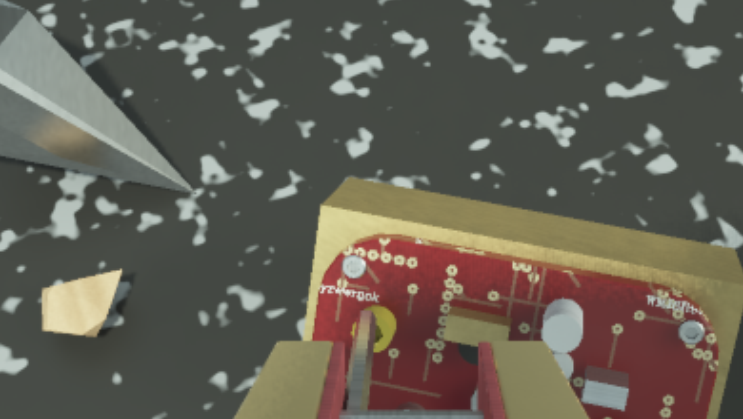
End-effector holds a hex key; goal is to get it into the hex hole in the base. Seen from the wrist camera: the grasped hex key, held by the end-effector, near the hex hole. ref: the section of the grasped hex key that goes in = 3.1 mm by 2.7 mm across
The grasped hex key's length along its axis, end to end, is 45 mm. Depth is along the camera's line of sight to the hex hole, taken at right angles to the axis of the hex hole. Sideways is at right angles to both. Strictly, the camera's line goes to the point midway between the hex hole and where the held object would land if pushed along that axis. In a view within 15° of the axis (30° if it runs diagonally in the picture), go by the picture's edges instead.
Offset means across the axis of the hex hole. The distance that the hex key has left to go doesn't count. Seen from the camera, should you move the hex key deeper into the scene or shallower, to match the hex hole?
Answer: Deeper

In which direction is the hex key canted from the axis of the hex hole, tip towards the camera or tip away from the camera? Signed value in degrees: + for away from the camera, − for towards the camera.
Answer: 7

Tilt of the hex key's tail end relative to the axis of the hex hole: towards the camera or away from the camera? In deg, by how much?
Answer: 7 degrees towards
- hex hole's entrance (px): (371, 333)
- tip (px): (366, 318)
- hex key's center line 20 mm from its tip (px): (361, 360)
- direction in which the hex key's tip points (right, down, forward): [0.00, -0.20, 0.98]
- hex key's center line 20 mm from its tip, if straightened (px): (337, 365)
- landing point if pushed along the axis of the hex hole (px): (379, 298)
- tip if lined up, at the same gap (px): (358, 355)
